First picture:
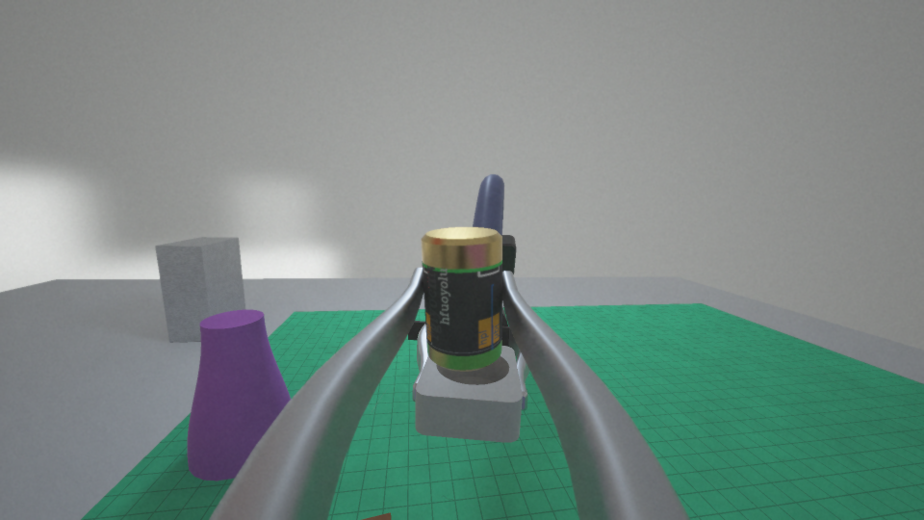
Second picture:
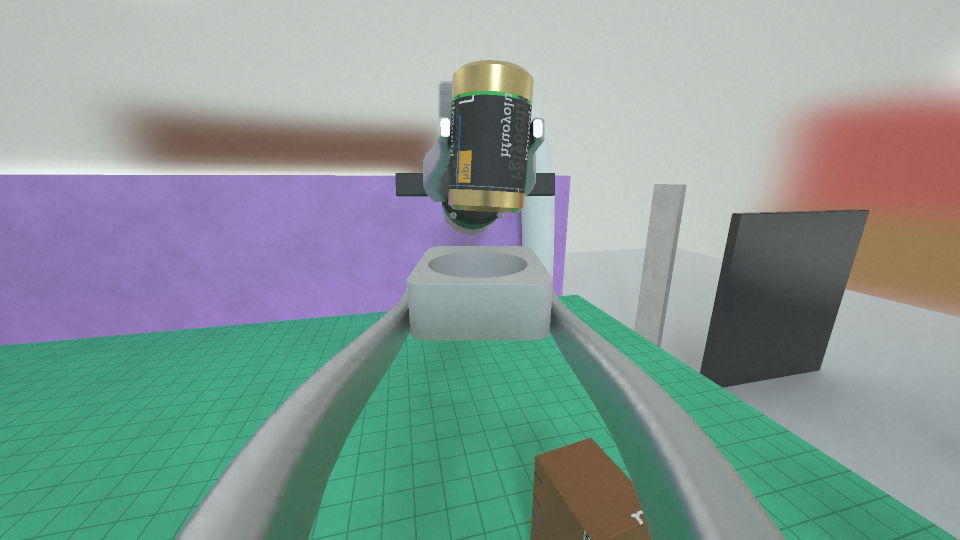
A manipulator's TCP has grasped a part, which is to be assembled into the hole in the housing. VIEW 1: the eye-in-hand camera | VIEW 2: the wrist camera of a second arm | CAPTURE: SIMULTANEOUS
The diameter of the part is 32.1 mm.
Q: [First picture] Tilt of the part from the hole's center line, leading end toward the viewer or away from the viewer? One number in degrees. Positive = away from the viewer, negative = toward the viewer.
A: +5

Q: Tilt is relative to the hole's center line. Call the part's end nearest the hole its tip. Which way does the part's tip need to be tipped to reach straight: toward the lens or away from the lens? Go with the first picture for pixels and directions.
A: Toward the lens, by 5°.

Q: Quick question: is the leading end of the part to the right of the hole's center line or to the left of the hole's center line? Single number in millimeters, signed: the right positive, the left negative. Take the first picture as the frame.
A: -4

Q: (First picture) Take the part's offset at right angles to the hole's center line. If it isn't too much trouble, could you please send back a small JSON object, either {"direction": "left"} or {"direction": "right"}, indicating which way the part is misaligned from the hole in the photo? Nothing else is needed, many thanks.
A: {"direction": "left"}

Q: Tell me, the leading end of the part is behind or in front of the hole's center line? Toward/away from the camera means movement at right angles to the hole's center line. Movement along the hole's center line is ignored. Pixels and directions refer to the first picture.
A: in front

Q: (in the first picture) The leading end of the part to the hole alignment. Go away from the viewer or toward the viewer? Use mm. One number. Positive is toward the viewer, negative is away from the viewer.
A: -22

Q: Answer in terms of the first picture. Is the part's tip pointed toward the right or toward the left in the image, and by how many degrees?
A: Toward the right, 3°

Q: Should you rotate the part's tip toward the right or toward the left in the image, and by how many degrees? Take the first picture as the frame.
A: Toward the left, 3°
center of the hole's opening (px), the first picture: (472, 364)
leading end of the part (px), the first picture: (464, 352)
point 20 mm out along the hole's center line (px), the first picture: (474, 327)
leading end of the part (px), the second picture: (485, 210)
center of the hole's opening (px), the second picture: (477, 262)
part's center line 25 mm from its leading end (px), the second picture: (489, 149)
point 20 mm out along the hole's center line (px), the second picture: (477, 209)
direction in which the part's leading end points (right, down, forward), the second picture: [-0.05, 0.98, 0.21]
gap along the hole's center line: 17 mm
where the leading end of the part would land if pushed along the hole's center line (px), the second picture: (485, 249)
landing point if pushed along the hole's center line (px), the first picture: (463, 388)

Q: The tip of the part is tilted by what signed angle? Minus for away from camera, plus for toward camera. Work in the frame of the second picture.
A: +5°
